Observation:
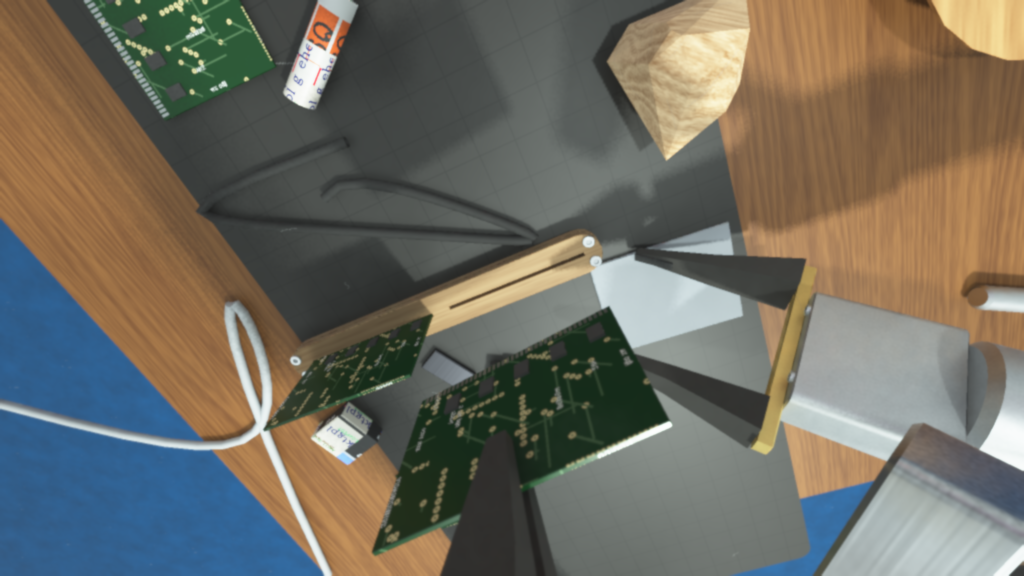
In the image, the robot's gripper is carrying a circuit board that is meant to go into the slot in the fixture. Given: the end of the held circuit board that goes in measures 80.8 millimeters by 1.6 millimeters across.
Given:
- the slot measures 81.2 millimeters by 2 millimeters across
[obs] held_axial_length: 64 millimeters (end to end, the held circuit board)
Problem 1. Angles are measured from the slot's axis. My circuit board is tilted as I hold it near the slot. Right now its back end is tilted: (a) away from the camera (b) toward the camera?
b
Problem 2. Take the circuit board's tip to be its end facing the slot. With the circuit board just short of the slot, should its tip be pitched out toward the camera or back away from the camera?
Out toward the camera
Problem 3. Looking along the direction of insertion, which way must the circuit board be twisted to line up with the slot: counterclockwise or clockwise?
clockwise
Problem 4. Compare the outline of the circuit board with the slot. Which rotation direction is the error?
Counterclockwise
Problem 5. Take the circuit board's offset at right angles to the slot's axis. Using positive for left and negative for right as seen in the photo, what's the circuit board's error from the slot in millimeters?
+1.3 mm
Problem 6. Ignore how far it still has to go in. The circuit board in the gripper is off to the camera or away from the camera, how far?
To the camera, 4.4 mm.
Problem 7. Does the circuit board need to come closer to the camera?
No.
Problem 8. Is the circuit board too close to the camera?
Yes.
